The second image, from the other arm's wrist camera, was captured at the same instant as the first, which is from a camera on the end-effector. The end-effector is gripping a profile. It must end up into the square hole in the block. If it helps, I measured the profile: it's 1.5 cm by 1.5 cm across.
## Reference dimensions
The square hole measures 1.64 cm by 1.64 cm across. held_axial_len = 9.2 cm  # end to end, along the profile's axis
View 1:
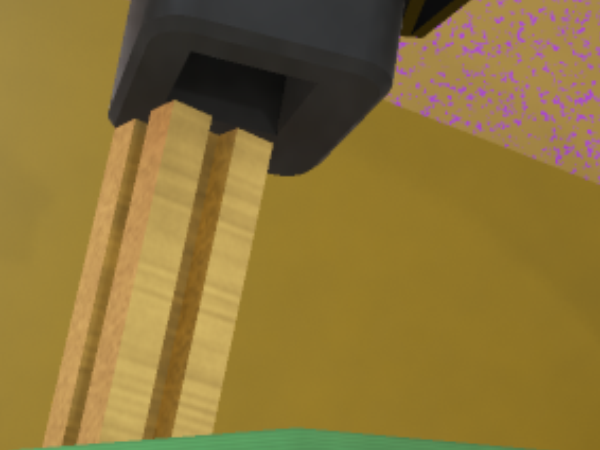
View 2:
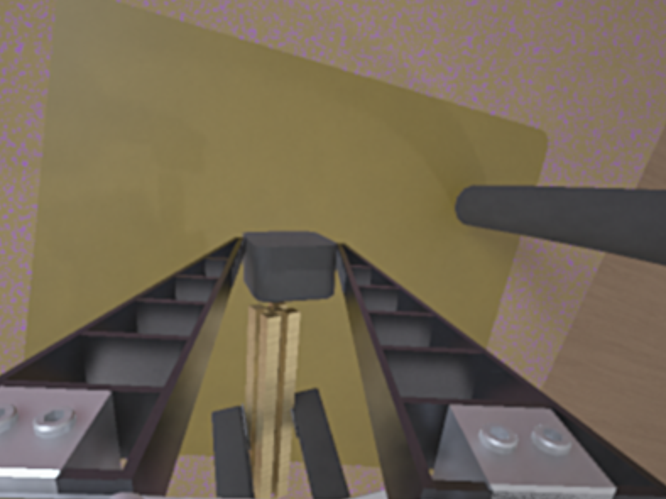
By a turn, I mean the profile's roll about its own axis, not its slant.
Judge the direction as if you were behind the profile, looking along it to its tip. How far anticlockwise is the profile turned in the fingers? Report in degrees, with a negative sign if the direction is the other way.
-26
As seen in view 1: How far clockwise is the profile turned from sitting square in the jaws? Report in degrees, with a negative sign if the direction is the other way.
+26
